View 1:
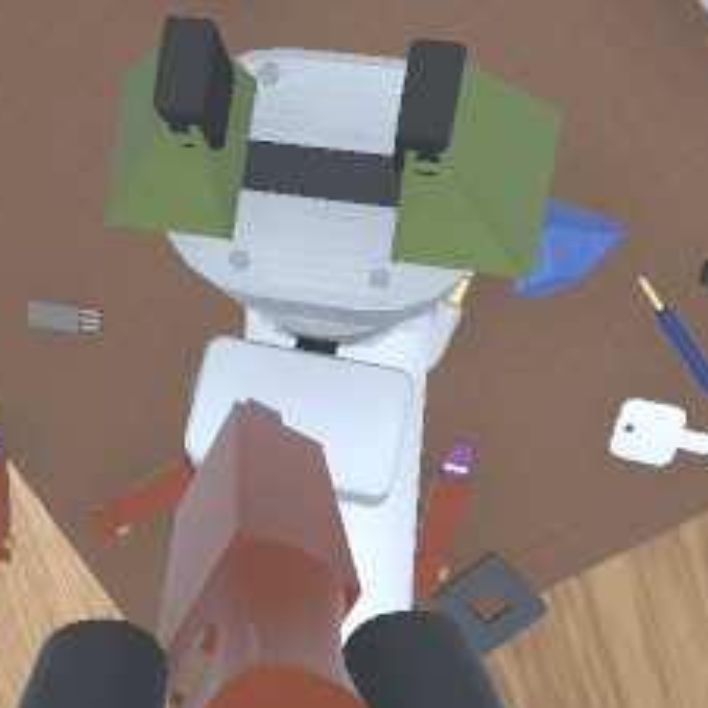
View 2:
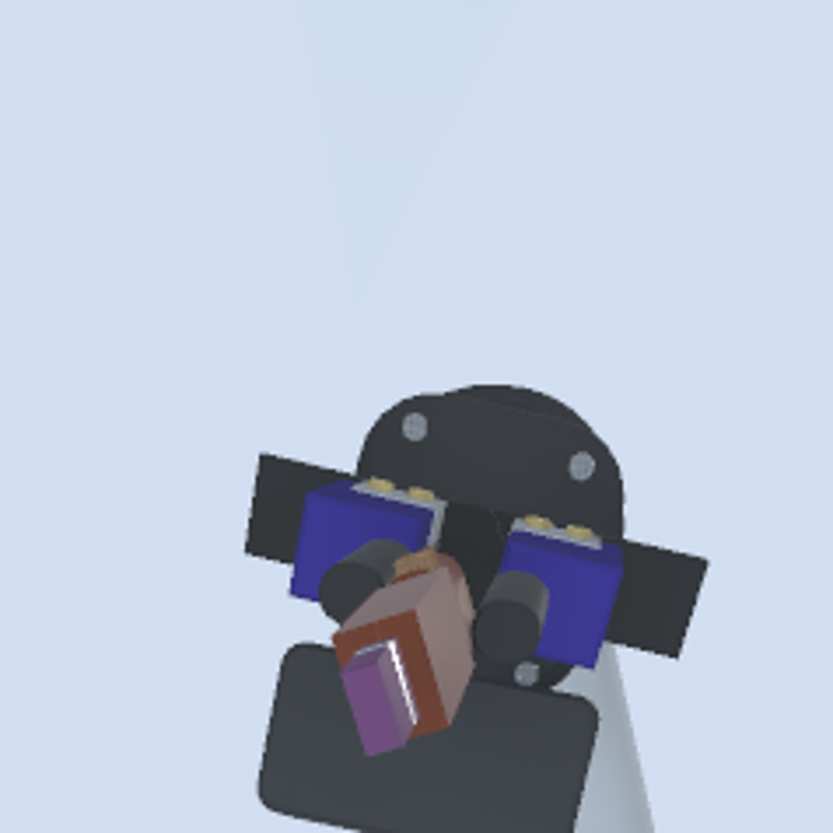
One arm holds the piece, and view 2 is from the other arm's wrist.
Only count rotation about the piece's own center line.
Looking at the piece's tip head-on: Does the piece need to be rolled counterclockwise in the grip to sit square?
no
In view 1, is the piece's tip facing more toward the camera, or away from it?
away
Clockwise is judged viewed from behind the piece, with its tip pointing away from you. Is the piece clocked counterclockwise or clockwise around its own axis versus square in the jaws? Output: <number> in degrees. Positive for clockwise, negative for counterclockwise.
30
